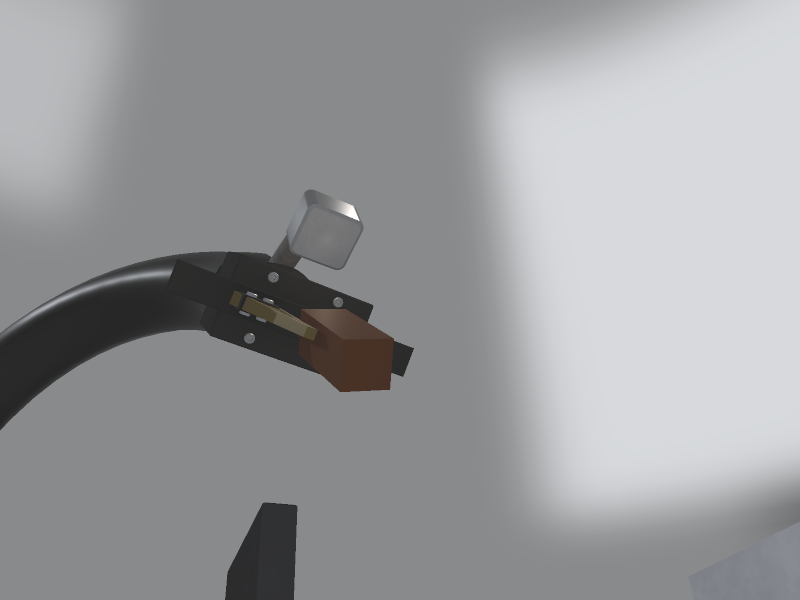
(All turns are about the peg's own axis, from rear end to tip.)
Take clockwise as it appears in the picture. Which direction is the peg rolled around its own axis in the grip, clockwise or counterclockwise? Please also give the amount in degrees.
counterclockwise, 20 degrees
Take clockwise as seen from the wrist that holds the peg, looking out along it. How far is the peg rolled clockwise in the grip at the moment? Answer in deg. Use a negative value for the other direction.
20
